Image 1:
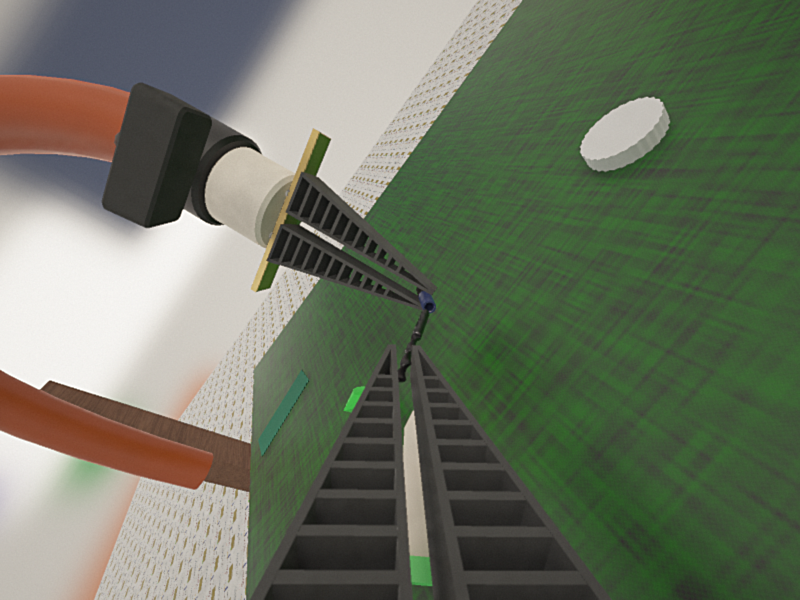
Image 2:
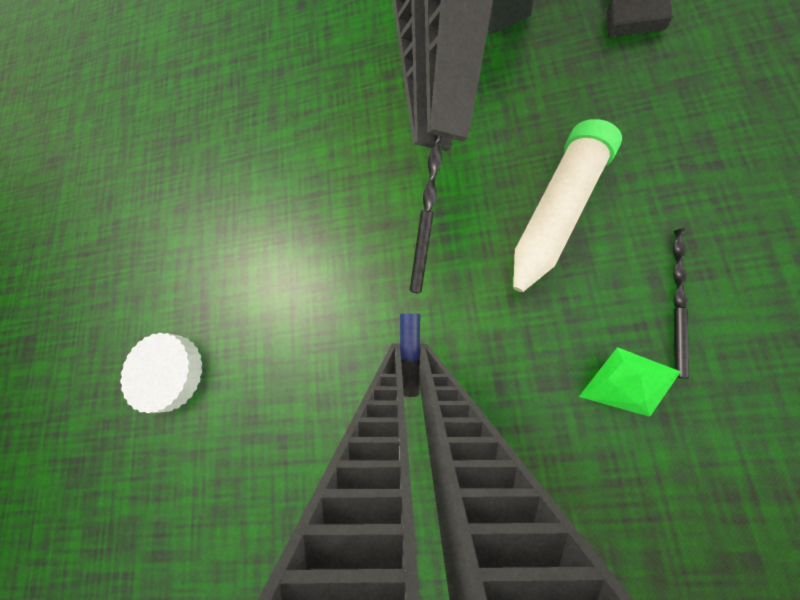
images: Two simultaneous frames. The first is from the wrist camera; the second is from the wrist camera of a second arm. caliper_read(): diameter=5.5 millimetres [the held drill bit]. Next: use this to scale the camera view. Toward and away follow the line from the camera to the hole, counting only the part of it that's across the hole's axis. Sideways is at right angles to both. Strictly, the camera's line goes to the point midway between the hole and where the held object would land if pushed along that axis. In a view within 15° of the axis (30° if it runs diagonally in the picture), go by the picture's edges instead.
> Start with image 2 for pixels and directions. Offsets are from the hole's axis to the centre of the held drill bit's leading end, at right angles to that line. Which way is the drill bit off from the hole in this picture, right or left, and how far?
Right, 2.2 mm
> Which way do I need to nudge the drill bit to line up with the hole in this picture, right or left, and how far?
Left, 2.2 mm
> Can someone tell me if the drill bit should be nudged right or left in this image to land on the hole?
It should be nudged left.
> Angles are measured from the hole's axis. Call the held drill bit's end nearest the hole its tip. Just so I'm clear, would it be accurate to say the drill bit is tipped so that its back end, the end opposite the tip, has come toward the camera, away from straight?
Yes
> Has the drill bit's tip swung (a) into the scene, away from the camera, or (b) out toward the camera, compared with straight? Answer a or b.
a
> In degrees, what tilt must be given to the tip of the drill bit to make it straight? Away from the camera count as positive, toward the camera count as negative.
-14°
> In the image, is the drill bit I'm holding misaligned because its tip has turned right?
No
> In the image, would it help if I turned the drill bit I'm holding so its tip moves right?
Yes
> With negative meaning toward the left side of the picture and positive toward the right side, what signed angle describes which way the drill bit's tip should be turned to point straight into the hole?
+8°
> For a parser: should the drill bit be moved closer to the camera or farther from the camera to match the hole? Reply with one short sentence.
It should be moved farther from the camera.
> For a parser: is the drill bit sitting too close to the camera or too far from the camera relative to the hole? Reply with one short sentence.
It is too close to the camera.
